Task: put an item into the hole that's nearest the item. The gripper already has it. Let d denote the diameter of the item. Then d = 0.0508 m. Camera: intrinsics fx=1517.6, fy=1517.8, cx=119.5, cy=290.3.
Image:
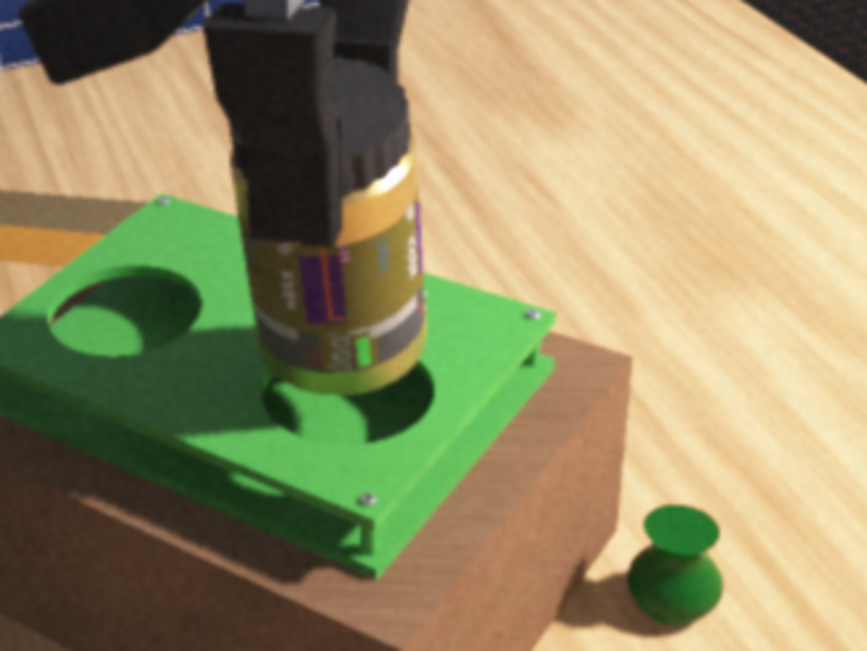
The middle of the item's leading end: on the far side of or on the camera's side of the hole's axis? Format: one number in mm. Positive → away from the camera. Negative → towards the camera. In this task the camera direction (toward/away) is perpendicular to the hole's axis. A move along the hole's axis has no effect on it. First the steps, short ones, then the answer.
Bottom at (342, 339), hole at (347, 389)
Gap along the axis ≈ 12.7 mm
Pushed straight in, it lands at (343, 372)
Its miss has a component of 16.6 px away from the camera
Scale that way ≈ 2.01 px/mm
Offset = 16.6 / 2.01 = 8.3 mm
=> 8.3
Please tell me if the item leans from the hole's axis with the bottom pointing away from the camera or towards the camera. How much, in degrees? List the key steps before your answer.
If it were straight, the item would be seen about 54° from end-on
It's seen about 46° from end-on
Its top leans 54 - 46 = 8° towards the camera, so its bottom points away from the camera
=> away, 8°
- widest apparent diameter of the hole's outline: 174 px
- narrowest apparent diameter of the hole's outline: 107 px
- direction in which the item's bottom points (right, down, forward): [0.17, 0.74, 0.65]
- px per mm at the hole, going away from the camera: 2.0
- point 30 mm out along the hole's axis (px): (343, 308)
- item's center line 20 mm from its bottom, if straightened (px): (339, 285)
